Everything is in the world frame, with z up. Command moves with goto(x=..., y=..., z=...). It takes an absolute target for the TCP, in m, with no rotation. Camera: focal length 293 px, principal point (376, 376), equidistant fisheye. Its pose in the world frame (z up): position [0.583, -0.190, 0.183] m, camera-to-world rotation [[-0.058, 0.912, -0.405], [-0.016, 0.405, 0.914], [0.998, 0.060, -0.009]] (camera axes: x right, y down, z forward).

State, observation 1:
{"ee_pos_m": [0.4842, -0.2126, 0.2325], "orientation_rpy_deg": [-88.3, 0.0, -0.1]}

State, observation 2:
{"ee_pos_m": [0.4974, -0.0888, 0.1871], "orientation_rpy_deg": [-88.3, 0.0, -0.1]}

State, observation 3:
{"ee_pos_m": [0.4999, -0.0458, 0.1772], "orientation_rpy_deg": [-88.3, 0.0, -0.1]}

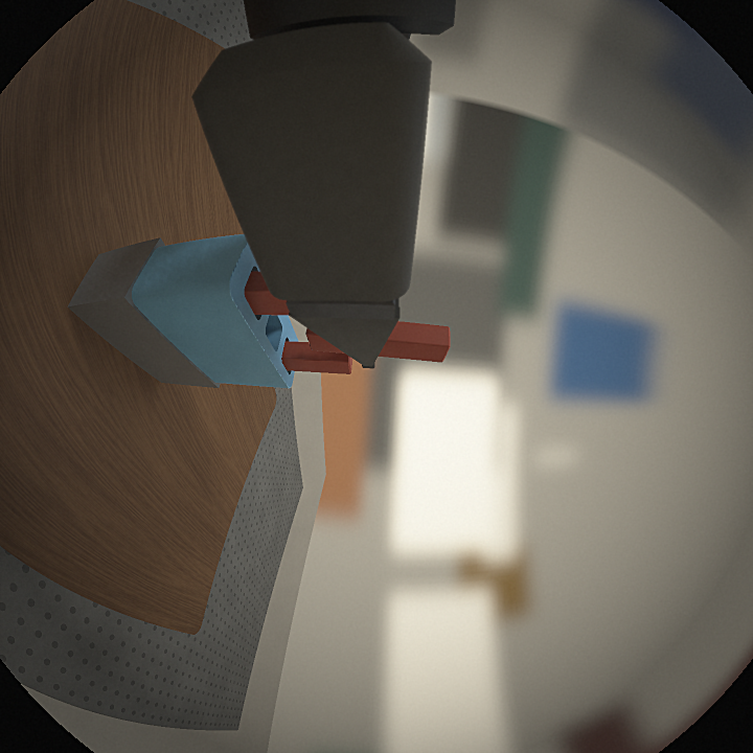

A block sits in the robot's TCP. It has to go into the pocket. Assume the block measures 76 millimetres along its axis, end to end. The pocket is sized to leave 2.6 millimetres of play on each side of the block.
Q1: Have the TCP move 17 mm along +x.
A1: goto(x=0.5169, y=-0.0458, z=0.1772)
